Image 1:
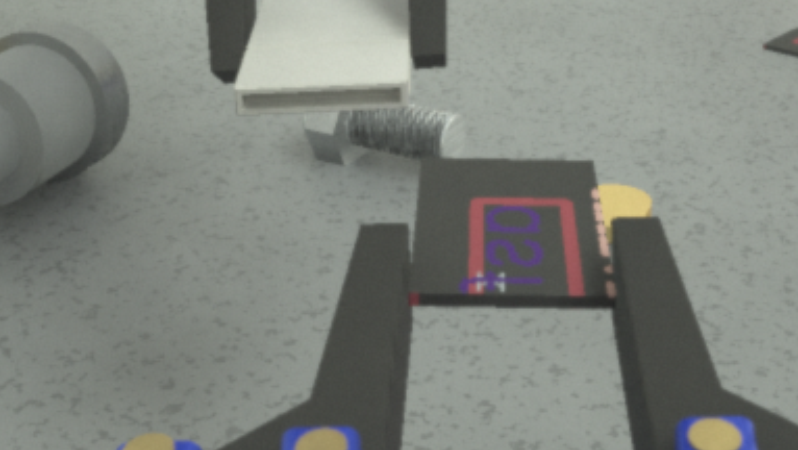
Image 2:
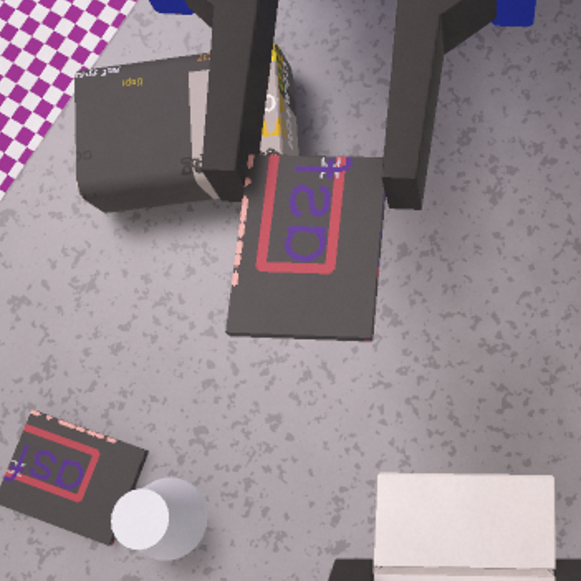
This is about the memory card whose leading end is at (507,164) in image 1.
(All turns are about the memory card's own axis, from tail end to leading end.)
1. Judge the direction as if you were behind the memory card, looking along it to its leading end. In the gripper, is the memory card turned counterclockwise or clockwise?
Clockwise

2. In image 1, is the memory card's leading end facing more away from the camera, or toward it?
Away
